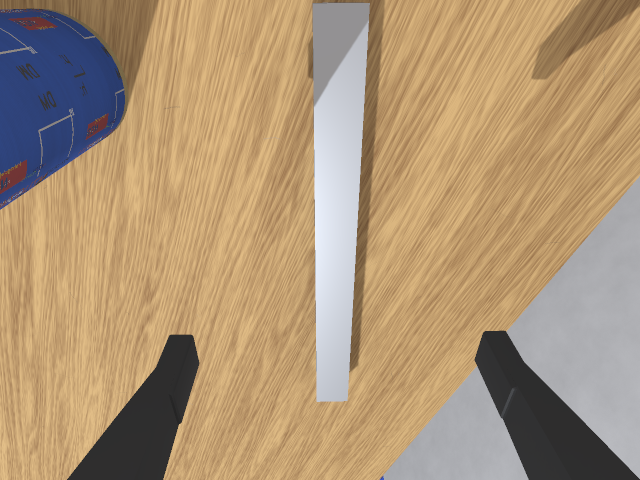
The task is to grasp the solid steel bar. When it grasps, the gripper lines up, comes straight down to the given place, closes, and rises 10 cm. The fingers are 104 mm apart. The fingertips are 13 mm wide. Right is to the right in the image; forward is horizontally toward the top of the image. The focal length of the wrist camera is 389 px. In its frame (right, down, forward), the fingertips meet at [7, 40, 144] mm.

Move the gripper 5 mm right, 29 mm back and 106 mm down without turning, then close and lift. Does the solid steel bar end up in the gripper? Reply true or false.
true

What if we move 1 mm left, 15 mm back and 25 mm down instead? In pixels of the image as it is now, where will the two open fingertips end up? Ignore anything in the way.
[214, 328] and [448, 325]

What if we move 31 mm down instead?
[214, 294] and [452, 292]

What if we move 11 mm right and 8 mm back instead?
[230, 363] and [502, 360]

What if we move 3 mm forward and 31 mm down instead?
[213, 288] and [453, 286]
